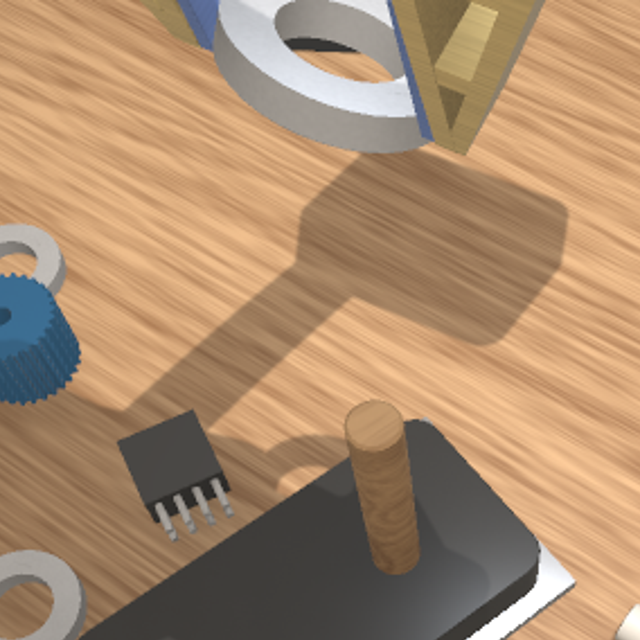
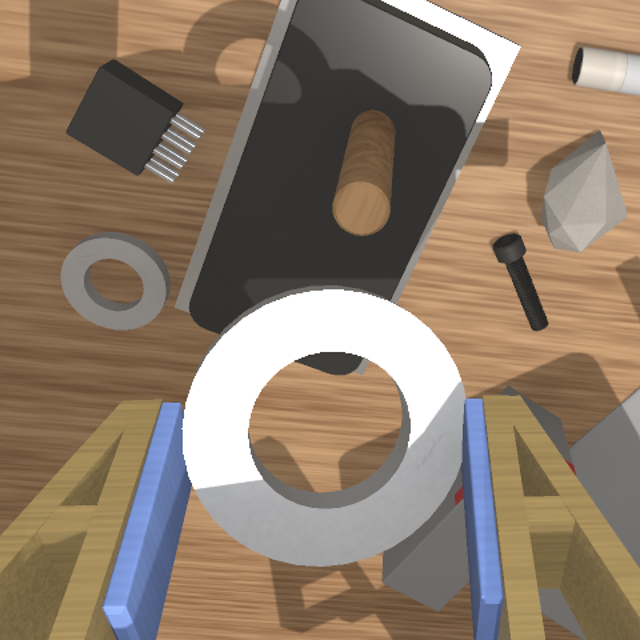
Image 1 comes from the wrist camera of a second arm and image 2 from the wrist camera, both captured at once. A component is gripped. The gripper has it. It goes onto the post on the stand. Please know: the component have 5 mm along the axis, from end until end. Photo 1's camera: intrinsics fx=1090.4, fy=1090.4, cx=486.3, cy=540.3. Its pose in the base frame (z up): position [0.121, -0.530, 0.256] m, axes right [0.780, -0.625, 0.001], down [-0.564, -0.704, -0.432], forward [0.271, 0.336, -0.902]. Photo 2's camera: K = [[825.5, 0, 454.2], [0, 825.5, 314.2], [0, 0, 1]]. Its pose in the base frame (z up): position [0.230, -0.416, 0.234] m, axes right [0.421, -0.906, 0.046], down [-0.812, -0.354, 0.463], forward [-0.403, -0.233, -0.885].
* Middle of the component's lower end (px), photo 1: [334, 78]
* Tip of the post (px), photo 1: [373, 423]
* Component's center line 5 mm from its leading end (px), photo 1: [344, 42]
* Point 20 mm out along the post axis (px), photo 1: [363, 363]
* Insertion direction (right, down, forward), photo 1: [0.00, 0.43, 0.90]
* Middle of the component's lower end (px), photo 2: [326, 418]
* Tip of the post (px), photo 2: [361, 210]
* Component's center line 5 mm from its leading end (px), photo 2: [331, 430]
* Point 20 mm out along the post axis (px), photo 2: [355, 249]
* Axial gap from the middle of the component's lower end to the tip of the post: 7.8 cm
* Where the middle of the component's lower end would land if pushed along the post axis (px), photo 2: [362, 191]
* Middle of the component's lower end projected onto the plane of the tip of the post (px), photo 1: [385, 409]

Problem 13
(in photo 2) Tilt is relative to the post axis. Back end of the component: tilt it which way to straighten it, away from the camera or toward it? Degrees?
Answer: Away from the camera, 21.5°

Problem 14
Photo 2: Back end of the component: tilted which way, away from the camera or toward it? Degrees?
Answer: Toward the camera, 21.5°

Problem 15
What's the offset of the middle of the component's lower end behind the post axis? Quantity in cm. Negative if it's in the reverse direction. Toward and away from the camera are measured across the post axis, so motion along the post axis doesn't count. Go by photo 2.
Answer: -0.4

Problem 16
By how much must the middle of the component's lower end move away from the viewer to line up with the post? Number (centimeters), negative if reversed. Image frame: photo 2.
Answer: 0.4

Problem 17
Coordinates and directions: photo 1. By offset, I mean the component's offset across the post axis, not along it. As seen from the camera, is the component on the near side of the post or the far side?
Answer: far

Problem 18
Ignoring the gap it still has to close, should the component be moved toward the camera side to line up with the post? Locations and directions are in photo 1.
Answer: Yes
